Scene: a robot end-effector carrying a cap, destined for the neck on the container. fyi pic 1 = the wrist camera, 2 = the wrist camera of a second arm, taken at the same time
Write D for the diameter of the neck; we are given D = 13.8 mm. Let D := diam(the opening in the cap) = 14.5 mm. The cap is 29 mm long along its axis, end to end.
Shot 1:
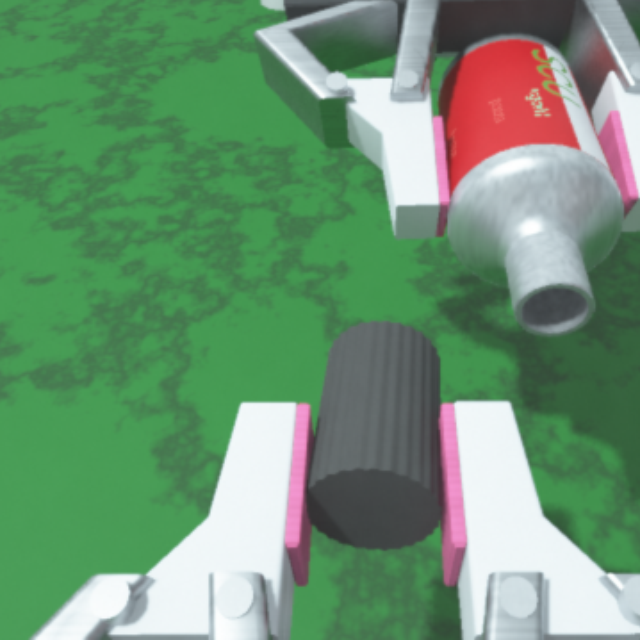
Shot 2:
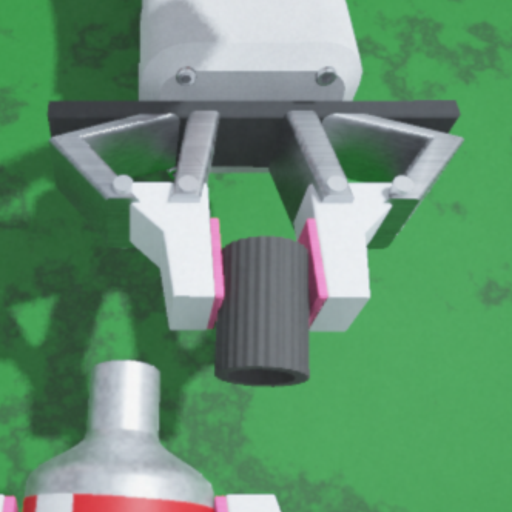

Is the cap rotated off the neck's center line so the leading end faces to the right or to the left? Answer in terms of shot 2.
left
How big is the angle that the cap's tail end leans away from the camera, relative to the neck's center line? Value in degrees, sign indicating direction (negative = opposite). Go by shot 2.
-4.9
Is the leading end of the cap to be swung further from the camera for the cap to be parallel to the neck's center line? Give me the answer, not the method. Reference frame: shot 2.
no
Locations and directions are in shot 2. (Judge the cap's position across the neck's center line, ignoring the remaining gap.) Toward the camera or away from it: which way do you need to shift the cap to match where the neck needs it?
Toward
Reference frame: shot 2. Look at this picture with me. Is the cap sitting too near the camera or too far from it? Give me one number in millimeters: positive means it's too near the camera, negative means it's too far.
-13 mm
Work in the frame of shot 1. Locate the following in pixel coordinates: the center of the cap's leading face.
(384, 361)
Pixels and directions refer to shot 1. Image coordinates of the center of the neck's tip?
(554, 311)
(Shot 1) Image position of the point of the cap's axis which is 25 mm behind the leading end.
(374, 485)
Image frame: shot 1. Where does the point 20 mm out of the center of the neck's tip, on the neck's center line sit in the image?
(577, 410)
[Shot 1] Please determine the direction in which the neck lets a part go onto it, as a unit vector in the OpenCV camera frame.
[0.03, -0.63, 0.78]
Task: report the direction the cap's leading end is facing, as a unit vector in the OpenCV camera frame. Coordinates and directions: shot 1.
[0.07, -0.56, 0.83]
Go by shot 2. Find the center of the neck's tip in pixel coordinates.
(125, 371)
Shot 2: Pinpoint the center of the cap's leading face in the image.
(260, 377)
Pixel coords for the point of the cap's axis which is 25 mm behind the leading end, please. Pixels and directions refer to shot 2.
(262, 271)
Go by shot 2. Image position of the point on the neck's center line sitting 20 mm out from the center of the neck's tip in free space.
(130, 282)
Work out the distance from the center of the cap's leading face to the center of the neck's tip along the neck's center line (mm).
3 mm
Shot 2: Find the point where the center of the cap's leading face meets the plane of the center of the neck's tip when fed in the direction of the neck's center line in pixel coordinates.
(261, 392)
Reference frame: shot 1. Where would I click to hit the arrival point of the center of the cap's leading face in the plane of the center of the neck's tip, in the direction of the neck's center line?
(384, 346)
